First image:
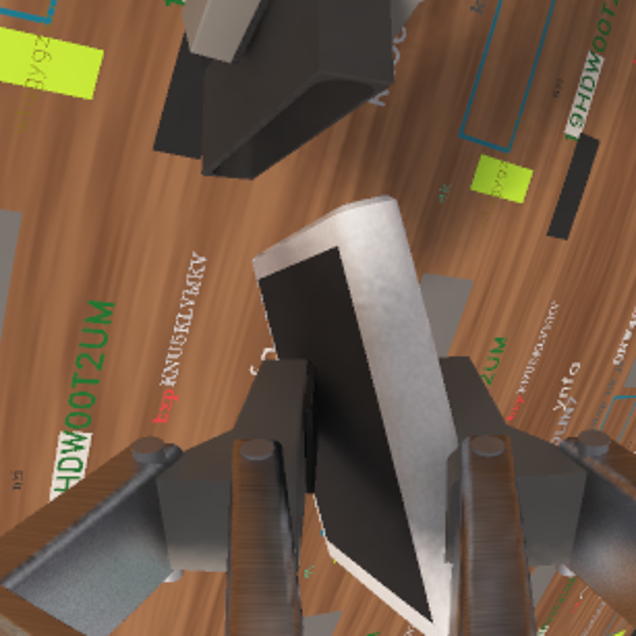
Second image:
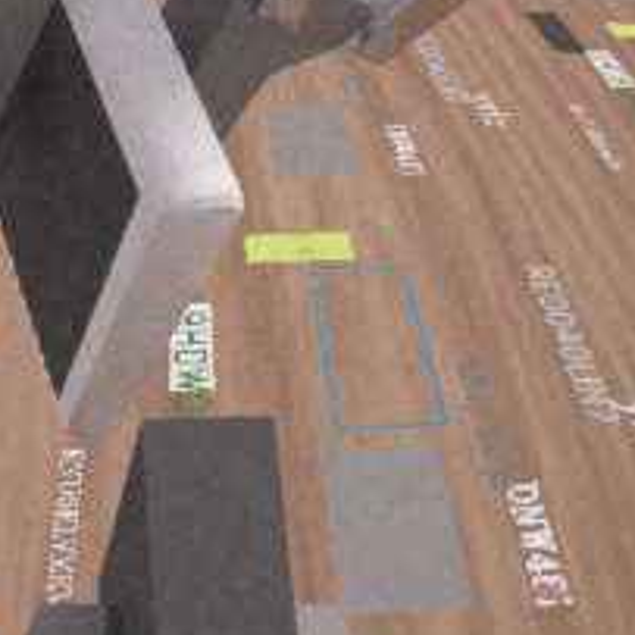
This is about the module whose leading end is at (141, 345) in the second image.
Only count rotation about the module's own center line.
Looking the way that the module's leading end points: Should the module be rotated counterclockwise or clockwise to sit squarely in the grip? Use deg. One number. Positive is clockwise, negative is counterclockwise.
-20

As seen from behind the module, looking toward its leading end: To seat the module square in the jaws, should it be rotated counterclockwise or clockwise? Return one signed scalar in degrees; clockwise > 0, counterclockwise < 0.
-20

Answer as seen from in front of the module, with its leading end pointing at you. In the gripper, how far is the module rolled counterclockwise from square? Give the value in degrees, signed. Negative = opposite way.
20
